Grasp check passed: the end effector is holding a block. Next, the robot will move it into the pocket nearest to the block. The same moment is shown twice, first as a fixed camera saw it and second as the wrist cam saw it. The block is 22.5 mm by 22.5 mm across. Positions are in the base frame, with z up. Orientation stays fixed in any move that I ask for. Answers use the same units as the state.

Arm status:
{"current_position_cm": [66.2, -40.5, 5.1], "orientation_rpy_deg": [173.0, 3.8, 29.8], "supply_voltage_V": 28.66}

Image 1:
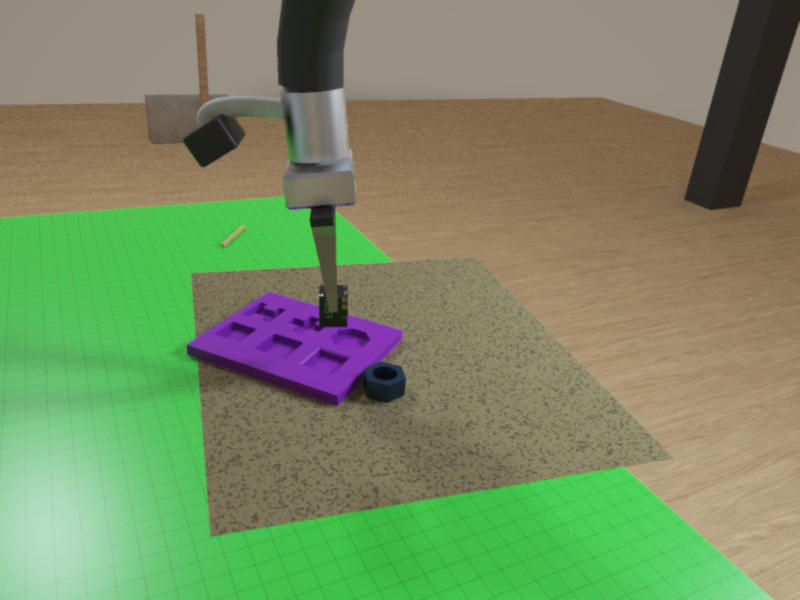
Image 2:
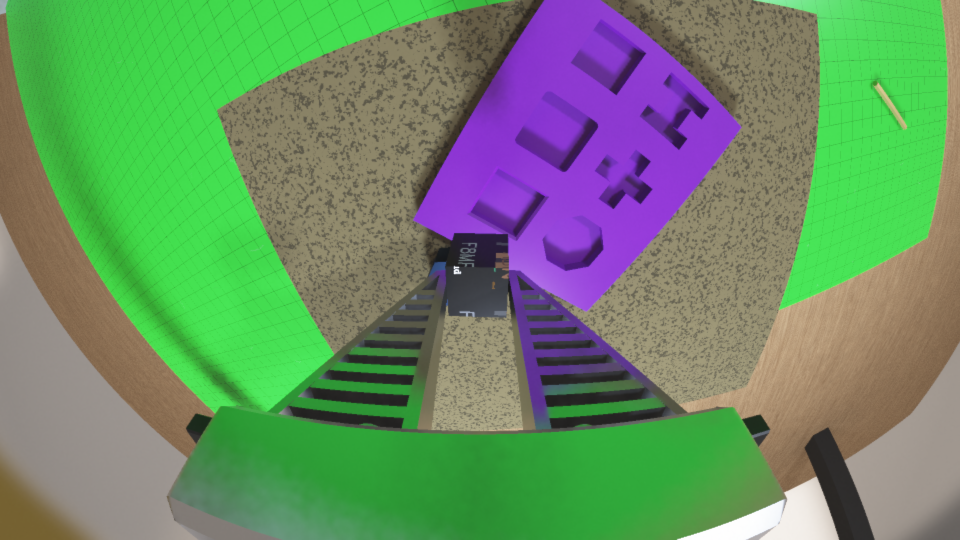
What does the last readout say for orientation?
[173.0, 3.8, 29.8]
